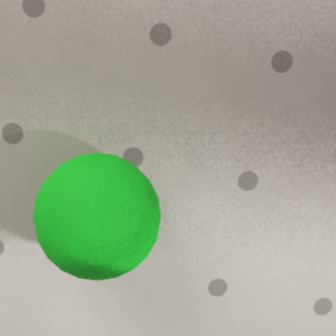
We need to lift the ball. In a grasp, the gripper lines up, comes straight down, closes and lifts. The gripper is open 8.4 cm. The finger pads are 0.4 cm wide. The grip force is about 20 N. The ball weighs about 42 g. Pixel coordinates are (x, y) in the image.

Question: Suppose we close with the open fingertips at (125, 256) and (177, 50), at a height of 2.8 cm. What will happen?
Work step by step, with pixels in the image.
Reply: Way in: a finger hits the ball at (123, 271).
Answer: A finger hits the ball on the way in.
